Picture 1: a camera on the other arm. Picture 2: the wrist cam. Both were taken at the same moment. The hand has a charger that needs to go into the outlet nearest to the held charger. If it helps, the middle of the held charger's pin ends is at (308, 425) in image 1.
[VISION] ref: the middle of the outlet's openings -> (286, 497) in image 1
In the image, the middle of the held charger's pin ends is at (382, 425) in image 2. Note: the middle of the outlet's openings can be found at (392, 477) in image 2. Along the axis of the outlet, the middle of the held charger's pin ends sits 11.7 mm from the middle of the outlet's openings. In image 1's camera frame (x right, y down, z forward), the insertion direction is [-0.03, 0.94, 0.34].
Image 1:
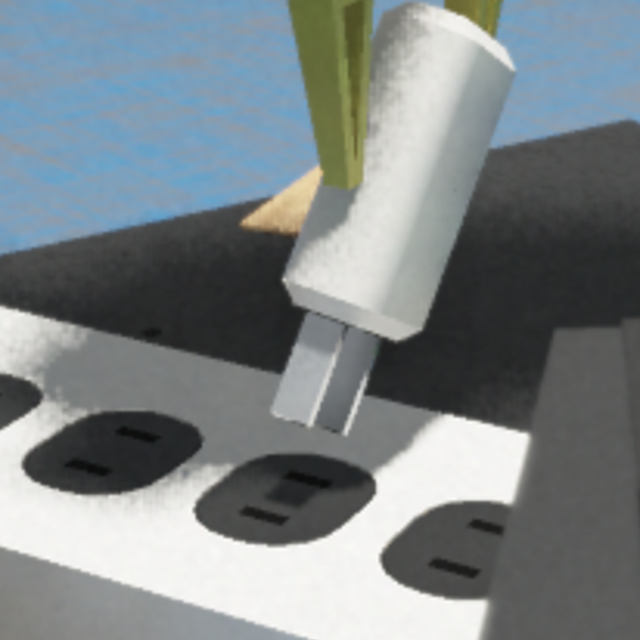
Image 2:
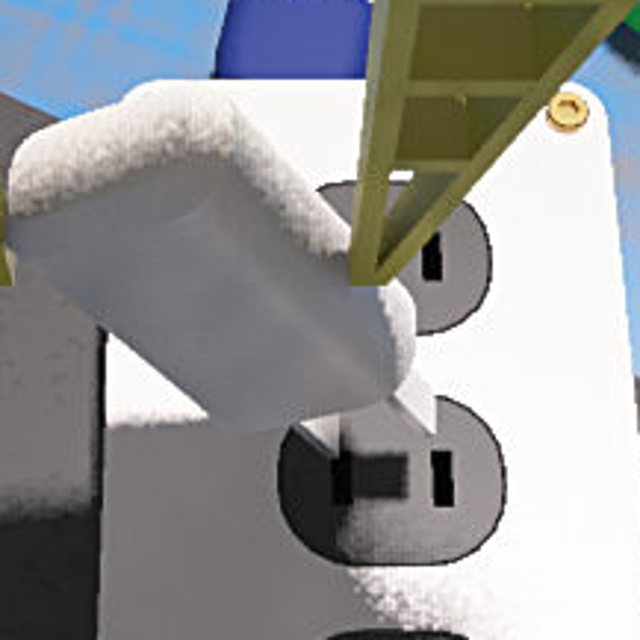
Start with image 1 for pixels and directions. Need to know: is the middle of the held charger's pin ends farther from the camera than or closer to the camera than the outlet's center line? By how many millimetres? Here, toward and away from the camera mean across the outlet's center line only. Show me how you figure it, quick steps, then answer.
Image 1: tip at (308, 425), outlet at (286, 497)
Image 2: tip at (382, 425), outlet at (392, 477)
Let g be the gap along the axis, d the offset away from image 1's camera, and s the offset to the right in image 1
s ≈ 3.3 mm
In image 1 it looks 10.4 mm out along the axis: 0.88 g + 0.47 d = 10.4
In image 2 it looks 5.9 mm out along the axis: 0.34 g - 0.66 d + 0.67 s = 5.9
Solving: g = 11.6 mm, d = 0.4 mm
Answer: Farther, 0.4 mm
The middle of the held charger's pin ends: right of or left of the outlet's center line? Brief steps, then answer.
Tip at (308, 425), outlet at (286, 497)
Gap along the axis ≈ 11.7 mm
Pushed straight in, it lands at (308, 495)
Its miss has a component of 22.2 px right
Scale that way ≈ 6.79 px/mm
Offset = 22.2 / 6.79 = 3.3 mm
Answer: Right
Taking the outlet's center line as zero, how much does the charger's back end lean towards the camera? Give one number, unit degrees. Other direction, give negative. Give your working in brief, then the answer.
If it were straight, the charger would be seen about 64° from end-on
It's seen about 87° from end-on
Its back end leans 87 - 64 = 23° farther from the camera, so its tip points closer to the camera
Answer: -23
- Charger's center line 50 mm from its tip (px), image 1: (426, 107)
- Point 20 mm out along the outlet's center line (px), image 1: (285, 374)
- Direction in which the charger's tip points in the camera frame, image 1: [-0.34, 0.94, -0.08]
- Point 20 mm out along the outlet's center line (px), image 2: (404, 421)
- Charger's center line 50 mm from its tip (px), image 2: (167, 221)
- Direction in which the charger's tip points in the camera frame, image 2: [0.49, 0.49, 0.72]
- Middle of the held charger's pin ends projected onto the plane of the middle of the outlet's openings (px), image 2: (376, 458)
